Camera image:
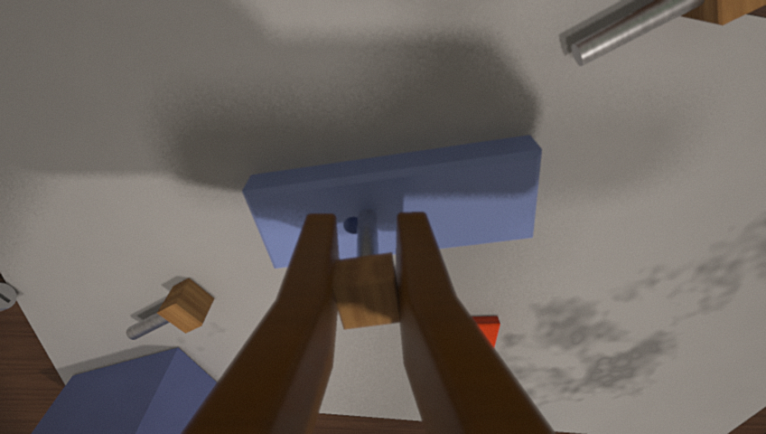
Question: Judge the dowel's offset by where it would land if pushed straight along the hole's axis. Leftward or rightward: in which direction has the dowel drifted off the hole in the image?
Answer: Rightward
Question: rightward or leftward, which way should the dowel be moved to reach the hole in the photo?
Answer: leftward
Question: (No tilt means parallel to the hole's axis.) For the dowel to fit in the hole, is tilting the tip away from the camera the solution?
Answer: No
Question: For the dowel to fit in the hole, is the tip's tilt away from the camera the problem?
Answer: Yes
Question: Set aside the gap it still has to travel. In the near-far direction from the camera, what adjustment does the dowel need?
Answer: Move it farther from the camera.
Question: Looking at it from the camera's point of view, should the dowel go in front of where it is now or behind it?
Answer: behind
